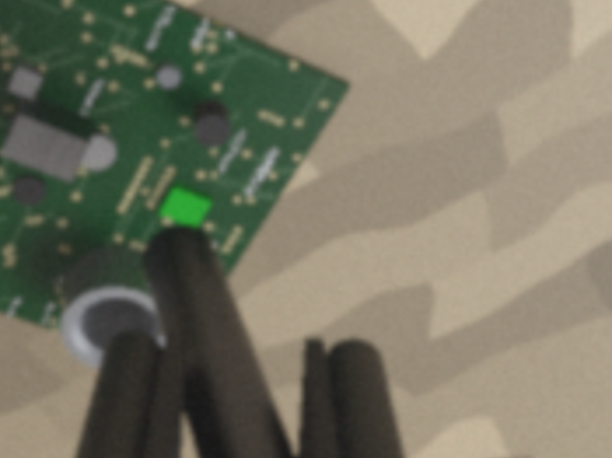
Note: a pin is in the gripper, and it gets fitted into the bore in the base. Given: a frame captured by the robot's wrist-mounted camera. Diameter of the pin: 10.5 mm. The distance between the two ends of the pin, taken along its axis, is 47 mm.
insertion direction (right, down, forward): [-0.08, -0.54, 0.84]

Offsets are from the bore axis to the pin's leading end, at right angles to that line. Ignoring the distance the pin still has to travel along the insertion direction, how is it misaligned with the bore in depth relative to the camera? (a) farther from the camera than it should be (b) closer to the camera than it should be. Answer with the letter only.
b

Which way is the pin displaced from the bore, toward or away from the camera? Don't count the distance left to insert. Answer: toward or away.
toward
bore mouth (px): [115, 330]
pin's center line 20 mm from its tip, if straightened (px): [178, 352]
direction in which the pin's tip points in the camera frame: [-0.27, -0.52, 0.81]
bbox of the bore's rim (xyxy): [78, 302, 152, 358]
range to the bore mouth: 16.8 cm
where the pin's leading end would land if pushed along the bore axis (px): [178, 218]

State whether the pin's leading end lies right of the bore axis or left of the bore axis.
right

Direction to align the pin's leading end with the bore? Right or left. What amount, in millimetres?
8.7 mm left

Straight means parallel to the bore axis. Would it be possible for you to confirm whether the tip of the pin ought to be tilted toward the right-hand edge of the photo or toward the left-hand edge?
It ought to be tilted toward the right-hand edge.

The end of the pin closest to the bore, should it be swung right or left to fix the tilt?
It should be swung right.
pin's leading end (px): [178, 254]
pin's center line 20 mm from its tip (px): [209, 349]
